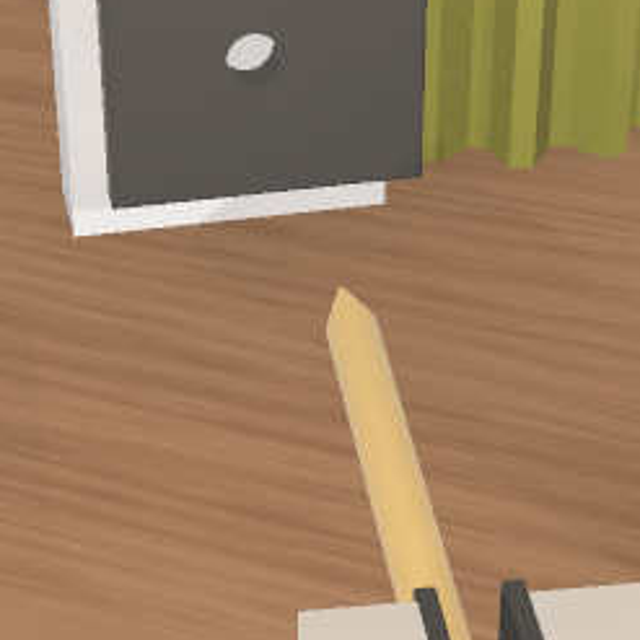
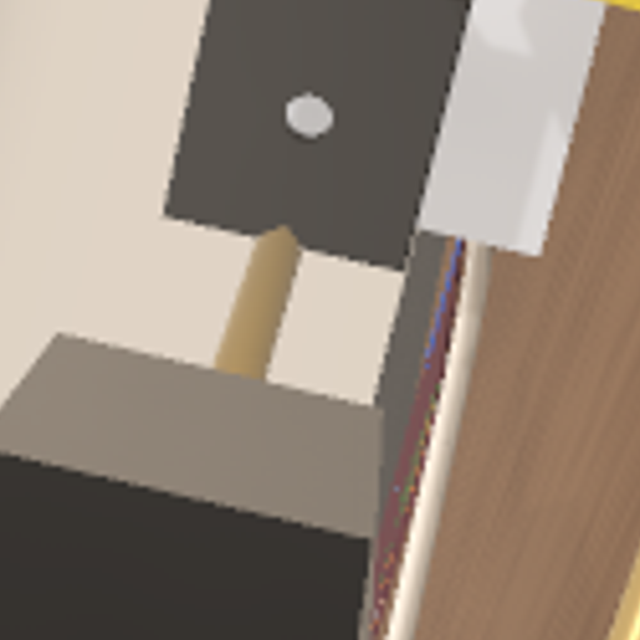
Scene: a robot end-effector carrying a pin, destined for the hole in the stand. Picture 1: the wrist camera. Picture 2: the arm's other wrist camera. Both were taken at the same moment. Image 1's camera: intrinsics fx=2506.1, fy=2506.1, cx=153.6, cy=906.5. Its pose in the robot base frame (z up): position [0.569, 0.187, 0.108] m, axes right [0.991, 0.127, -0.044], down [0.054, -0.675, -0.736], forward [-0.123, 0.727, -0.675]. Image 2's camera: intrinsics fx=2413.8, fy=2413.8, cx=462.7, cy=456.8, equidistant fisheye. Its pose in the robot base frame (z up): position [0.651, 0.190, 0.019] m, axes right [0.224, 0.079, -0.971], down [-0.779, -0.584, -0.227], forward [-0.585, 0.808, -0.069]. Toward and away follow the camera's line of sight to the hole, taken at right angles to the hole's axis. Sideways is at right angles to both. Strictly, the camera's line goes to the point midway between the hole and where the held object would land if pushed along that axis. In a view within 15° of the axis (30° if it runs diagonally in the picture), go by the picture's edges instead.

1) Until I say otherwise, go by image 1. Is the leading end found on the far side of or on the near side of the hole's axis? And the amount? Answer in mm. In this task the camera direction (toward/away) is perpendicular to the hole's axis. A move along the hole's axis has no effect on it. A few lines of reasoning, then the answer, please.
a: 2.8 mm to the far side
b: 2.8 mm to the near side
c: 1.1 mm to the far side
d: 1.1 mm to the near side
Image 1: leading end at (341, 290), hole at (253, 60)
Image 2: leading end at (284, 229), hole at (307, 119)
Let g be the gap along the axis, d the offset away from image 1's camera, and s the offset to the right in image 1
s ≈ -0.3 mm
In image 1 it looks 16.1 mm out along the axis: 0.43 g + 0.9 d = 16.1
In image 2 it looks 8.2 mm out along the axis: 0.24 g - 0.43 d - 0.87 s = 8.2
Solving: g = 35.1 mm, d = 1.1 mm
So: c

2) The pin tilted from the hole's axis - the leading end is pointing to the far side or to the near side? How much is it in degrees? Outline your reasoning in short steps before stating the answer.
If it were straight, the pin would be seen about 31° from end-on
It's seen about 30° from end-on
Its back end leans 31 - 30 = 1° to the near side, so its leading end points to the far side
So: far side, 1°
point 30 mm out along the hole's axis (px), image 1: (325, 241)
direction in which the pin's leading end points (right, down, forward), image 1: [-0.08, -0.67, 0.74]
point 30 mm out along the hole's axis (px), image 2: (276, 209)
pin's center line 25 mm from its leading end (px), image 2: (244, 356)
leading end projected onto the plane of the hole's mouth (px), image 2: (320, 121)
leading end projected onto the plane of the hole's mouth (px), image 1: (254, 74)
